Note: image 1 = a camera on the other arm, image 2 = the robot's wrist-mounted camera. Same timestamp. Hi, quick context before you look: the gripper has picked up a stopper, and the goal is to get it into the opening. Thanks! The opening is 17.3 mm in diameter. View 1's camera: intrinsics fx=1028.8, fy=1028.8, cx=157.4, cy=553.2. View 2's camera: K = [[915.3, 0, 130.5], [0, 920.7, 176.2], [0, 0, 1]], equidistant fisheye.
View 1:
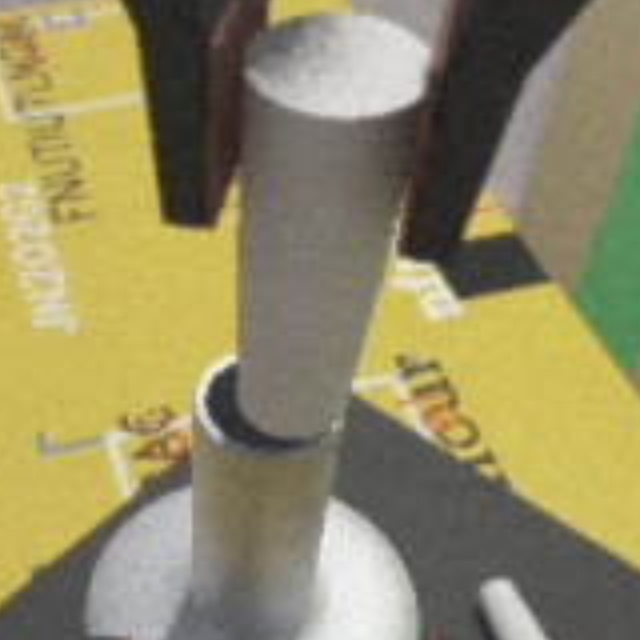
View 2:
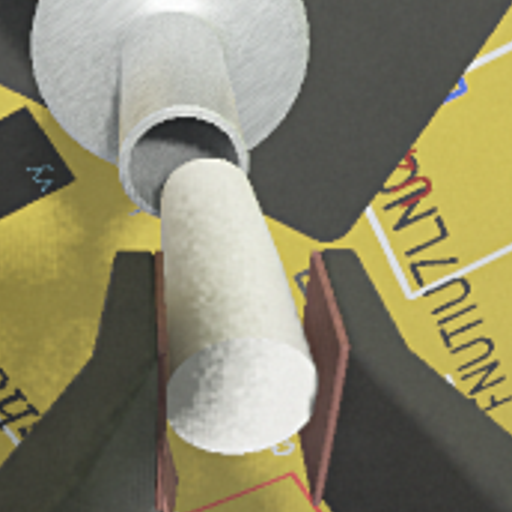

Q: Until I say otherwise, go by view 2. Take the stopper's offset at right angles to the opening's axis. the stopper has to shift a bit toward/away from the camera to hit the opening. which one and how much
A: toward, 3.5 mm
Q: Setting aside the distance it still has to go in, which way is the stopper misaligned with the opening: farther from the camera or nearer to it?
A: Farther
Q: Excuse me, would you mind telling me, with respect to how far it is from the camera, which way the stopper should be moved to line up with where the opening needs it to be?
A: Nearer the camera
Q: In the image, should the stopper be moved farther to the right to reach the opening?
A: No
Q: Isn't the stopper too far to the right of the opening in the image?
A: Yes
